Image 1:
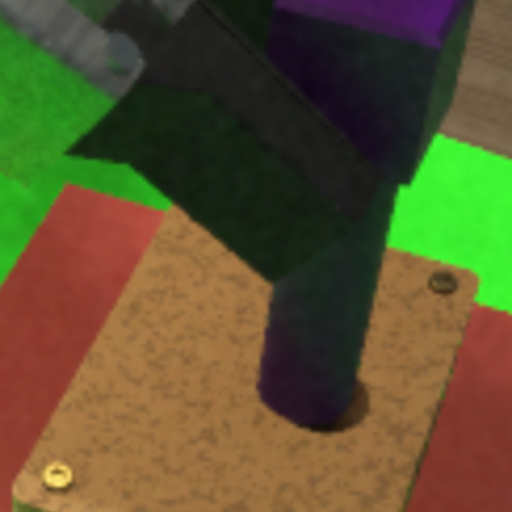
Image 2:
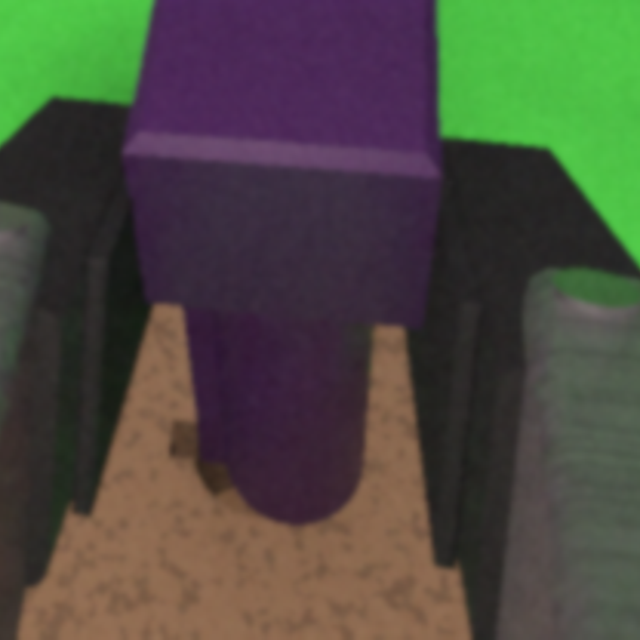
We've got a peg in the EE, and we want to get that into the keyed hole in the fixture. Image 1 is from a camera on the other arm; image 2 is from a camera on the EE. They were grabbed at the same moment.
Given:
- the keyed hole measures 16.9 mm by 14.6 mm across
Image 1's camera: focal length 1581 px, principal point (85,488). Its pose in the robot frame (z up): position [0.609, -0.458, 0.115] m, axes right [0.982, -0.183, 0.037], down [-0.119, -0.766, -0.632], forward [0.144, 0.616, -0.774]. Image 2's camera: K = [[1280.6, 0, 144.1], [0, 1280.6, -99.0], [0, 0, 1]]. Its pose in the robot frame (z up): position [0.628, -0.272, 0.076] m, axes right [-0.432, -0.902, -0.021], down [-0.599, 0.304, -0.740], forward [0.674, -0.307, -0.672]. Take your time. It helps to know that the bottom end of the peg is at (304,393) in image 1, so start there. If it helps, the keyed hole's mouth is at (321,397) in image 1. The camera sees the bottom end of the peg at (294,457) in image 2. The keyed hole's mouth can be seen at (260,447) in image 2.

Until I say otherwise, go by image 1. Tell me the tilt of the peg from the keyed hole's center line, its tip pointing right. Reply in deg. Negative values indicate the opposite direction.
+1
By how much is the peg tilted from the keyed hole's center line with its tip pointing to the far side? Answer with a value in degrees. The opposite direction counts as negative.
-4
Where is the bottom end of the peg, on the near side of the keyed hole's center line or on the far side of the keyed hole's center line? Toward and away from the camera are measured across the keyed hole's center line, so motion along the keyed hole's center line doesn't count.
Near side
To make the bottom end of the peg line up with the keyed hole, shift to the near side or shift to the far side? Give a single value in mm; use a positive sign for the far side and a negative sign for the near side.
+3.1
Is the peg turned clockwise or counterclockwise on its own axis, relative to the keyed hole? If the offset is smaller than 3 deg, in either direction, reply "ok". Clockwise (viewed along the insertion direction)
ok
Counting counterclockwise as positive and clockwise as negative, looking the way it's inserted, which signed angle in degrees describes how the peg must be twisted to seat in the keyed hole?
2°
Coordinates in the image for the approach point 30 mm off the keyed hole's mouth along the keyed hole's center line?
(355,247)
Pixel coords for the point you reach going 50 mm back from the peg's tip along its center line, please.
(358,102)
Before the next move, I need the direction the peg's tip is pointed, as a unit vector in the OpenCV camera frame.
[-0.04, 0.68, 0.73]
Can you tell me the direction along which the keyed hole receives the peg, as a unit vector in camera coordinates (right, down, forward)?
[-0.04, 0.63, 0.77]
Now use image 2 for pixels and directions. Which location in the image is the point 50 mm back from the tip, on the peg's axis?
(291,177)
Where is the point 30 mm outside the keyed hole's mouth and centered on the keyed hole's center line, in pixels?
(273,297)
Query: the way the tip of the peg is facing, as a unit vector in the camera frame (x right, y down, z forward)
[0.08, 0.73, 0.68]
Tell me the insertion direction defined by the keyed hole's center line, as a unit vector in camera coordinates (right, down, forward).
[0.02, 0.74, 0.67]
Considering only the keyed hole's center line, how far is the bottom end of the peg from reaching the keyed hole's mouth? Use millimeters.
3.2 mm
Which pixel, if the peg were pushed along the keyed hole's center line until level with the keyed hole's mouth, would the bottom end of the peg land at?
(292,471)
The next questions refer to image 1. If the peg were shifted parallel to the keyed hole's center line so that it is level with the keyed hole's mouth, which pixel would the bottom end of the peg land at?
(300,408)
